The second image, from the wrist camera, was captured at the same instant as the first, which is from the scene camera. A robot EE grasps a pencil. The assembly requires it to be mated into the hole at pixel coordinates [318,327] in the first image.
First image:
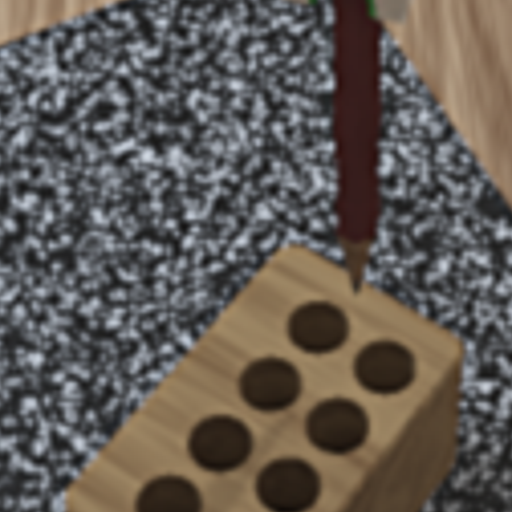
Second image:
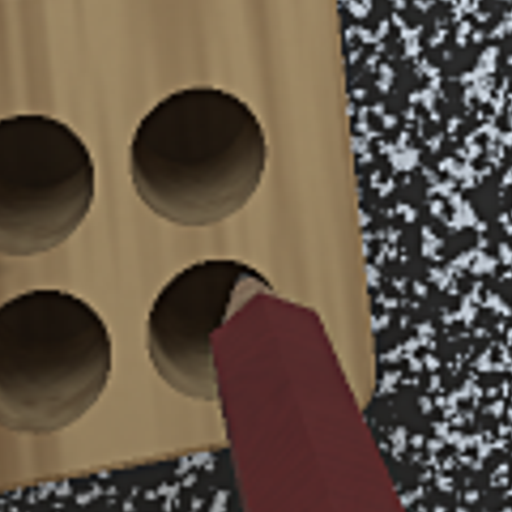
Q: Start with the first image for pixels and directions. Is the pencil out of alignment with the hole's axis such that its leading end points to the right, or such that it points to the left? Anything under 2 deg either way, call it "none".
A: none

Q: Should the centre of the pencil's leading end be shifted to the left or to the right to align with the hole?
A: left

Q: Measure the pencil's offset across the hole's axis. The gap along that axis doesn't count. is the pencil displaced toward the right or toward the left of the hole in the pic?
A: toward the right

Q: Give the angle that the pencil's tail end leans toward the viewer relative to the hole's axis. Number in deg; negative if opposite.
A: -2

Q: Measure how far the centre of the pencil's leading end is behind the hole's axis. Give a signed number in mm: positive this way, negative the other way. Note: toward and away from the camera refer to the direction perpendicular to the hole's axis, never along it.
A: -2.2

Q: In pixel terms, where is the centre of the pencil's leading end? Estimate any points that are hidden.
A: [356, 292]

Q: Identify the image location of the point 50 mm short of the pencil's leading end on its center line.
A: [357, 136]

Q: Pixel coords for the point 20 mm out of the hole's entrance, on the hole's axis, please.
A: [317, 274]

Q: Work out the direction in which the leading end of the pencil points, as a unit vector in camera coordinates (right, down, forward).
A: [-0.01, 0.65, 0.76]

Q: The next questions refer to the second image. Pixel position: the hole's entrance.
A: [198, 156]

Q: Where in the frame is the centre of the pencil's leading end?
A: [243, 278]

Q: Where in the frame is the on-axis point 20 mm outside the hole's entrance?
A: [205, 207]

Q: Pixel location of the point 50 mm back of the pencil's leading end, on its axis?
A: [310, 485]

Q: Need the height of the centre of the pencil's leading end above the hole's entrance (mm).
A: 16.5 mm

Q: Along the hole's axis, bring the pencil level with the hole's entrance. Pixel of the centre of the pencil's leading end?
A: [234, 229]

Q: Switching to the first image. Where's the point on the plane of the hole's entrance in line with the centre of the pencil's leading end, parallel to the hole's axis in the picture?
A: [355, 335]
